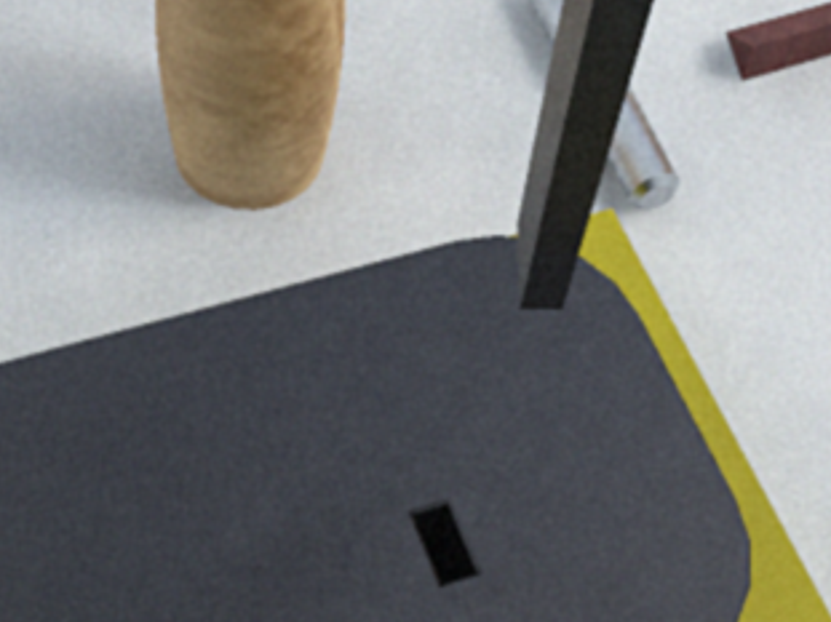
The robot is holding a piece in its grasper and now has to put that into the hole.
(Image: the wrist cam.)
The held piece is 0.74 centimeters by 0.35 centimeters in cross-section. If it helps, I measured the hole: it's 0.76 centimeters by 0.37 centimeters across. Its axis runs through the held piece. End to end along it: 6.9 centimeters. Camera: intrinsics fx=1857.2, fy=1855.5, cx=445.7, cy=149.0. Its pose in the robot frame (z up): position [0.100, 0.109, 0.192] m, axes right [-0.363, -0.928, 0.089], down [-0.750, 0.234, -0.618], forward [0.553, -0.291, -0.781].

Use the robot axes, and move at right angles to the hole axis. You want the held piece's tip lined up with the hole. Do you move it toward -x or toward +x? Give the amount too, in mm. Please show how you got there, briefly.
Move to the right ≈ -3.1 mm, along [-0.54, -0.84, 0.00]
Move away from the viewer ≈ -7.3 mm, along [0.84, -0.54, 0.00]
x: -3.1 × -0.54 + -7.3 × 0.84 = -4.5 mm
So: -x, 4.5 mm
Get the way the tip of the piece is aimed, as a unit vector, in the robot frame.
[0.20, -0.12, -0.97]
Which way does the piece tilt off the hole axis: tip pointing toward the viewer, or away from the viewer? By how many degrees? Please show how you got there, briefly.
Tip at (539, 267)
30 mm back along its center line: (580, 101)
If it were straight, that would be at (595, 17)
The difference has a component of 76.4 px toward the viewer
At about 11.01 px/mm, that's 76.4 / 11.01 = 6.9 mm
Its rear end leans asin(6.9 / 30) = 13° that way, so its tip points away from the viewer
So: Away, 13 degrees
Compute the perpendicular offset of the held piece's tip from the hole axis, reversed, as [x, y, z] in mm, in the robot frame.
[-4.5, 6.5, 0.0]
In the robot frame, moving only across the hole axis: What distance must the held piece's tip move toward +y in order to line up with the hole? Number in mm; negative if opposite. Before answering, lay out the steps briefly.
Move to the right ≈ -3.1 mm, along [-0.54, -0.84, 0.00]
Move away from the viewer ≈ -7.3 mm, along [0.84, -0.54, 0.00]
y: -3.1 × -0.84 + -7.3 × -0.54 = 6.5 mm
So: 6.5
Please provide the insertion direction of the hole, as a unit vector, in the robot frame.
[0.00, 0.00, -1.00]
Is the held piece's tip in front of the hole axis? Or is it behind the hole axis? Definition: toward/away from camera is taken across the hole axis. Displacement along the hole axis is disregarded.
Behind
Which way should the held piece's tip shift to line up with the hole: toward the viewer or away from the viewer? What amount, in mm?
Toward, 7.3 mm
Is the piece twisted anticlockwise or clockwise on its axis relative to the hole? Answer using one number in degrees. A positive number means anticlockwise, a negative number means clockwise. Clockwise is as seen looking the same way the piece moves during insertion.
-19
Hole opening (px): (445, 541)
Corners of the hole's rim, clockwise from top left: (412, 512), (448, 501), (478, 571), (441, 583)
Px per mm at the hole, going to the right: 10.7
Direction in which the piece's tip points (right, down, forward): [-0.05, 0.43, 0.90]
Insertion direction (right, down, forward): [-0.09, 0.62, 0.78]
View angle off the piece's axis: 22 degrees
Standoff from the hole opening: 36.3 mm
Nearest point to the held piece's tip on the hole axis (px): (485, 332)
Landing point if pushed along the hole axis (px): (490, 481)
